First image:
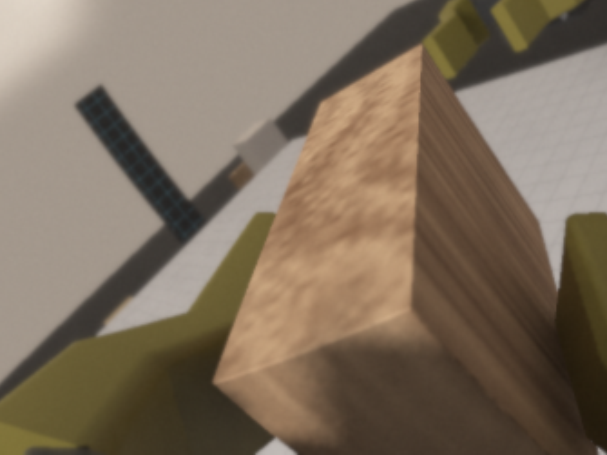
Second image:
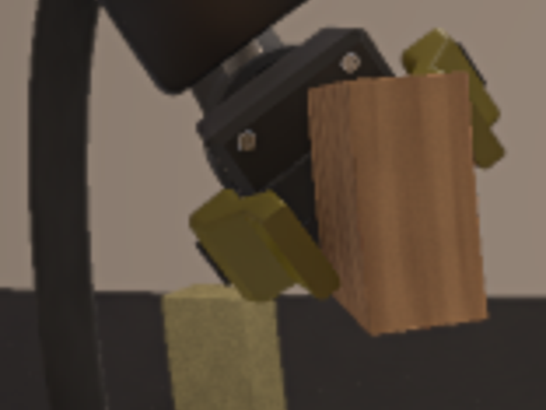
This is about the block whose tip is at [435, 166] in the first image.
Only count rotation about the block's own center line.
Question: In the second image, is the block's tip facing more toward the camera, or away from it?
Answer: toward
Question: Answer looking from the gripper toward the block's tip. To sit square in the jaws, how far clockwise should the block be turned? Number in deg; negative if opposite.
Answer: 32
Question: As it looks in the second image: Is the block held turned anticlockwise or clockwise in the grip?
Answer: clockwise
